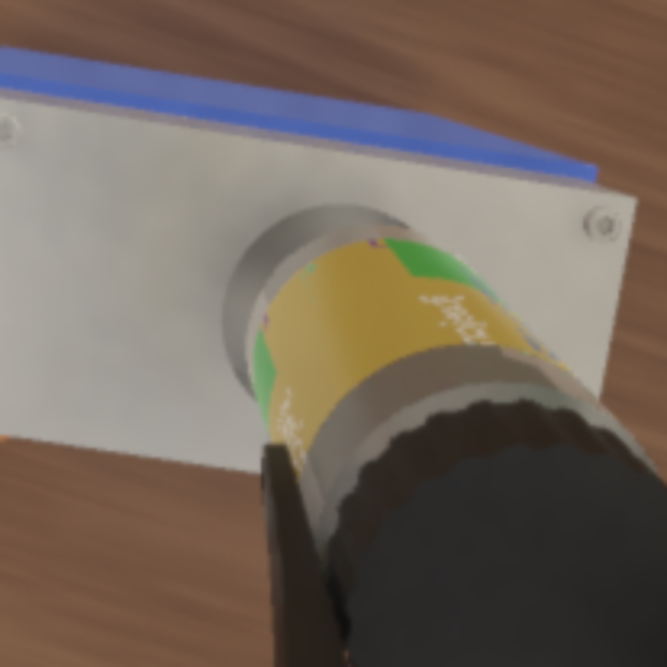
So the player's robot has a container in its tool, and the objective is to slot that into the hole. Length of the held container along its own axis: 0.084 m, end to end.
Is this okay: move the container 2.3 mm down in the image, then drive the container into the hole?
Not yet. Tilt the container's tail end 5 degrees up in the image, pivoting on its leading end. Then make that move, and guide it straight in.

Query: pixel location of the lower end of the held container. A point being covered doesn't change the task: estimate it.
[369, 342]

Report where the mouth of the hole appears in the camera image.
[338, 320]

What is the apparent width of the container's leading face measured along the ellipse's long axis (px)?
224

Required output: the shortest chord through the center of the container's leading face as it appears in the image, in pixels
211

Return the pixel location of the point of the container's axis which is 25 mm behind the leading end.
[403, 400]

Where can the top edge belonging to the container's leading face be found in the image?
[372, 233]

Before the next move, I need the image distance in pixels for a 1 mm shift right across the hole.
5.6

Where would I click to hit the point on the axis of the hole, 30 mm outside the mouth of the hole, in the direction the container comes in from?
[375, 364]

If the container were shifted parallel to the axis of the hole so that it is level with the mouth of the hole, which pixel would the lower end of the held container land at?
[338, 307]
